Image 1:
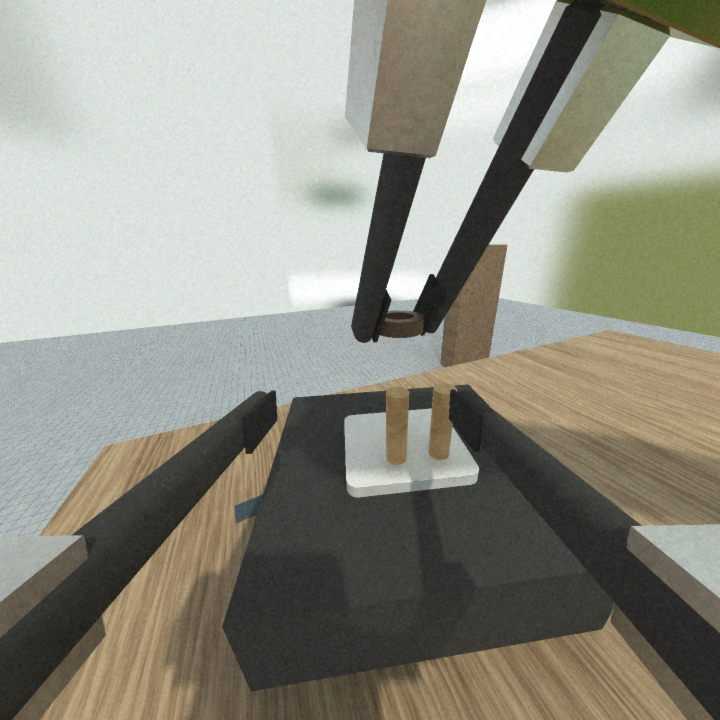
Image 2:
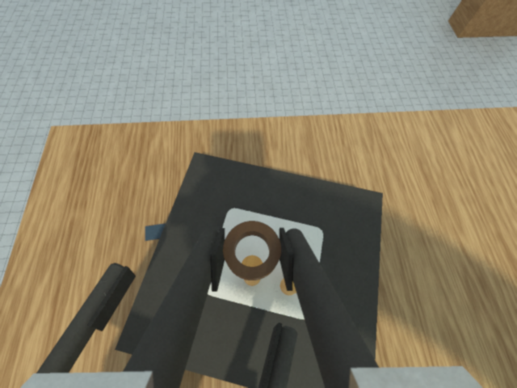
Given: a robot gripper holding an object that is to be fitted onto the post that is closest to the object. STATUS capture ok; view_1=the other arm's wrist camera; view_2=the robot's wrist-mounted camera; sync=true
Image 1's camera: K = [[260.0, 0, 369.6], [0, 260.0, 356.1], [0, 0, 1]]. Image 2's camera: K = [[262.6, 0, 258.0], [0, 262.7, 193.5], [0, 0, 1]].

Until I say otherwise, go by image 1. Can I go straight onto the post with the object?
Yes. It's lined up and straight, so push it straight on.
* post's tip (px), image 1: (397,392)
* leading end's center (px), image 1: (398,330)
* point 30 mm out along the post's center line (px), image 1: (398,346)
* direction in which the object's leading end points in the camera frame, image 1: [0.02, 0.92, 0.38]
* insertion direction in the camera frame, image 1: [0.02, 0.93, 0.38]
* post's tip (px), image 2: (252,266)
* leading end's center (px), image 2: (252,252)
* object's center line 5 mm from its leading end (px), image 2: (252,249)
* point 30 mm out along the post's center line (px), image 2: (252,257)
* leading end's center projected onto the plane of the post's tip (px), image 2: (252,265)
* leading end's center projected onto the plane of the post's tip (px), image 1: (397,391)
